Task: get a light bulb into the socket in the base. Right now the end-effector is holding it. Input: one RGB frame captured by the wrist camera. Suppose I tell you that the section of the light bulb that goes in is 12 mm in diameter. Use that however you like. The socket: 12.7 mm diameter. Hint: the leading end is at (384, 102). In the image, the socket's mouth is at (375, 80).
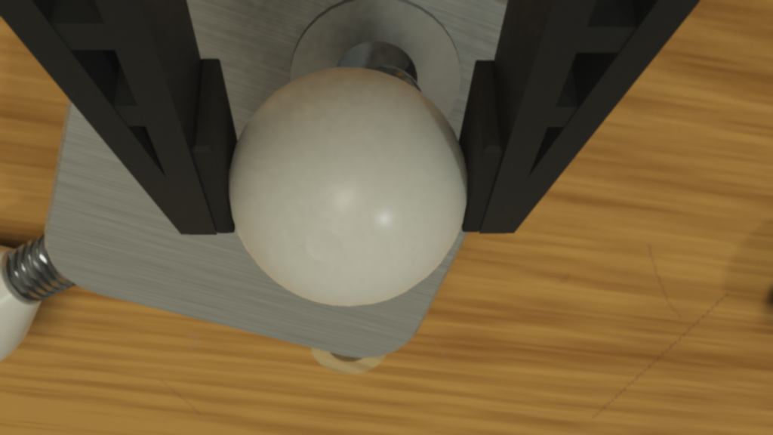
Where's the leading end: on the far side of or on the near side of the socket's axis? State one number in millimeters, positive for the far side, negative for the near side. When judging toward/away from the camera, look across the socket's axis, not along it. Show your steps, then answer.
Leading end at (384, 102), socket at (375, 80)
Gap along the axis ≈ 7.1 mm
Pushed straight in, it lands at (383, 81)
Its miss has a component of 1.6 px to the far side
Scale that way ≈ 6.05 px/mm
Offset = 1.6 / 6.05 = 0.3 mm
Final answer: 0.3

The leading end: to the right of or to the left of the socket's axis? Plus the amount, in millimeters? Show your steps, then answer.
Leading end at (384, 102), socket at (375, 80)
Gap along the axis ≈ 7.1 mm
Pushed straight in, it lands at (383, 81)
Its miss has a component of 7.8 px right
Scale that way ≈ 6.6 px/mm
Offset = 7.8 / 6.6 = 1.2 mm
Final answer: 1.2 mm right

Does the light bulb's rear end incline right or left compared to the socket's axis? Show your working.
Leading end at (384, 102)
30 mm back along its center line: (345, 195)
If it were straight, that would be at (391, 220)
The difference has a component of 44.4 px left
At about 8.7 px/mm, that's 44.4 / 8.7 = 5.1 mm
Its rear end leans asin(5.1 / 30) = 10° that way, so its leading end points right
Final answer: Left

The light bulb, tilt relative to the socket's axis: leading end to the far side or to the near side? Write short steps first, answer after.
Leading end at (384, 102)
30 mm back along its center line: (345, 195)
If it were straight, that would be at (391, 220)
The difference has a component of 23.6 px to the near side
At about 7.26 px/mm, that's 23.6 / 7.26 = 3.3 mm
Its rear end leans asin(3.3 / 30) = 6° that way, so its leading end points to the far side
Final answer: Far side

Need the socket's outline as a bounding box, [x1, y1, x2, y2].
[333, 41, 417, 117]

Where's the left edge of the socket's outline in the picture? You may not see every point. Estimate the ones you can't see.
(333, 82)

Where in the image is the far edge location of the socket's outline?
(377, 117)

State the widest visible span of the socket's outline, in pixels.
84

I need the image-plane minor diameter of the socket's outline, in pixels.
76

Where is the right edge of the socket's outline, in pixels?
(417, 78)

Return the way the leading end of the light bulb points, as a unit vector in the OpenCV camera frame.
[0.15, -0.47, 0.87]

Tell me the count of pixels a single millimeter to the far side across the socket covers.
6.1

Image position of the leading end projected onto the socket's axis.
(376, 101)
